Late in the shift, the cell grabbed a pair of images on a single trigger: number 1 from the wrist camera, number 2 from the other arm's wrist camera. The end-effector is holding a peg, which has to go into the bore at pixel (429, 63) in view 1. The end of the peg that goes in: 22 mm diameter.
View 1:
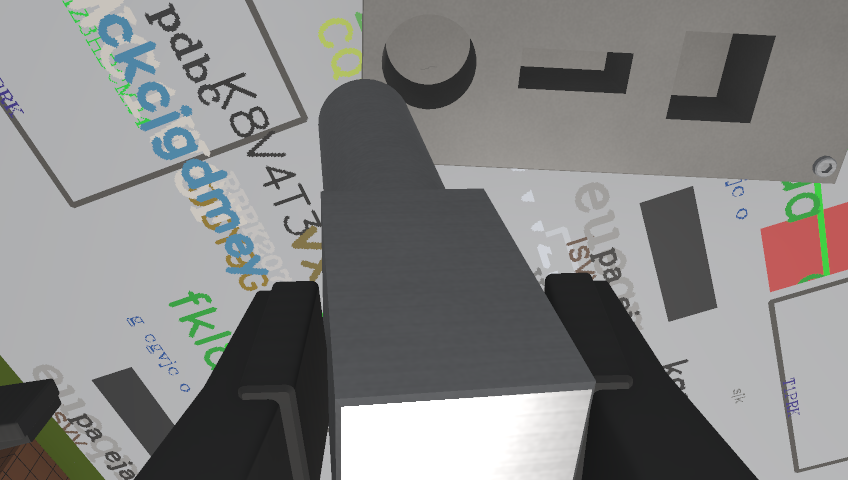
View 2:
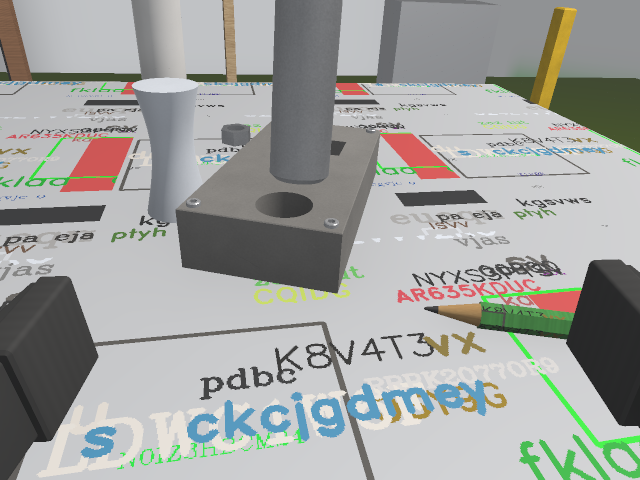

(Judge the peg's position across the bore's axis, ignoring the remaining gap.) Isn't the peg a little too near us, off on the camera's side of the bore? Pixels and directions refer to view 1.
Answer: No
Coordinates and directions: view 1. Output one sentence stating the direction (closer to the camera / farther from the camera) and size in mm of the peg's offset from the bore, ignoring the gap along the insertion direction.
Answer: The peg is 10.9 mm farther from the camera.
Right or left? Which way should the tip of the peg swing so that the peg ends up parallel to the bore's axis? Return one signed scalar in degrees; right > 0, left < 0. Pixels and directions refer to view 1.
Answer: +9
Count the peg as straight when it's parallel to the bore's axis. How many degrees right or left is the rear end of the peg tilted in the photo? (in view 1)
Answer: 9° right.
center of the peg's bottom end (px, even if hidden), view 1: (364, 121)
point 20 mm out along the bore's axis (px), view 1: (430, 84)
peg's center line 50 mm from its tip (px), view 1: (387, 212)
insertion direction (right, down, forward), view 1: [-0.01, -0.48, 0.88]
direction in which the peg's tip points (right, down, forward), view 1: [-0.16, -0.47, 0.87]
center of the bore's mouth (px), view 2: (284, 204)
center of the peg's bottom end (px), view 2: (298, 178)
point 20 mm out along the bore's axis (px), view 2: (284, 159)
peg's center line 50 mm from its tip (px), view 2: (307, 32)
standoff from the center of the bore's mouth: 19.8 mm
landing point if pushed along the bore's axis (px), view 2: (297, 224)
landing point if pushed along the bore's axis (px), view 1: (369, 97)
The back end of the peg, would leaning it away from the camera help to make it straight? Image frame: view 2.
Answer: No
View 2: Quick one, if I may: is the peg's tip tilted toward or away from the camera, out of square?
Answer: Toward
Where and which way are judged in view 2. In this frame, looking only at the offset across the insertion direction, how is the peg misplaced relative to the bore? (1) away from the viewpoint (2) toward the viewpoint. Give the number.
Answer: 2
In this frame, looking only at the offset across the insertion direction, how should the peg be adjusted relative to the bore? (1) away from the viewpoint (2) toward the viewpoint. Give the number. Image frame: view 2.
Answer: 1
